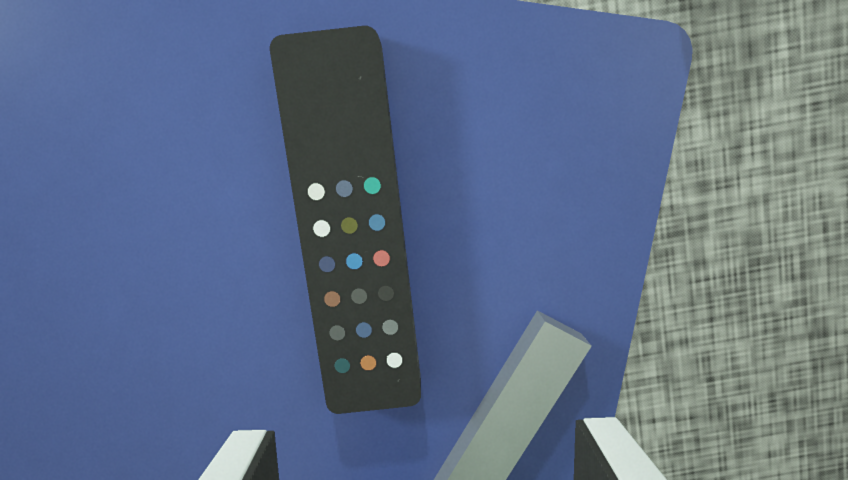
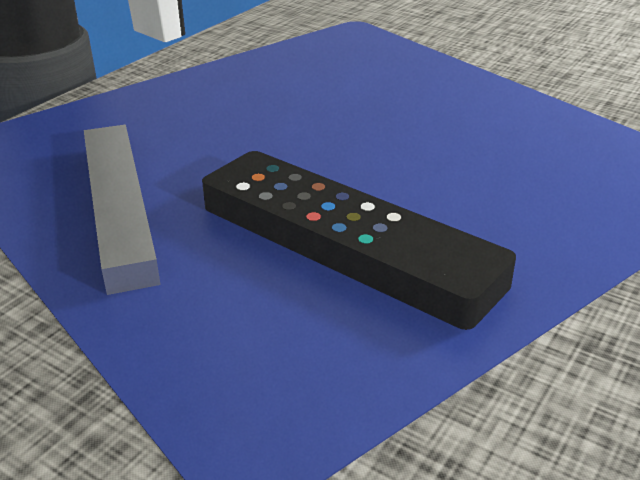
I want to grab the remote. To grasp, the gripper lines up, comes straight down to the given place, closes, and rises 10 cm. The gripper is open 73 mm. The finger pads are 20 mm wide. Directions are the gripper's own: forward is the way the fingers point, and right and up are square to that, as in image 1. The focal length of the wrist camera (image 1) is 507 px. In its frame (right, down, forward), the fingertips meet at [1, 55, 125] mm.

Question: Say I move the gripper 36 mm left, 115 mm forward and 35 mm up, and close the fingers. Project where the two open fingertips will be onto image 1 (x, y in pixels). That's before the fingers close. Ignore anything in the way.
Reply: [260, 238] and [421, 233]

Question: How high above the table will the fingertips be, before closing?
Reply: 7 mm

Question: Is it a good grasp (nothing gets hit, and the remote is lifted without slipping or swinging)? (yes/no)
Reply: yes
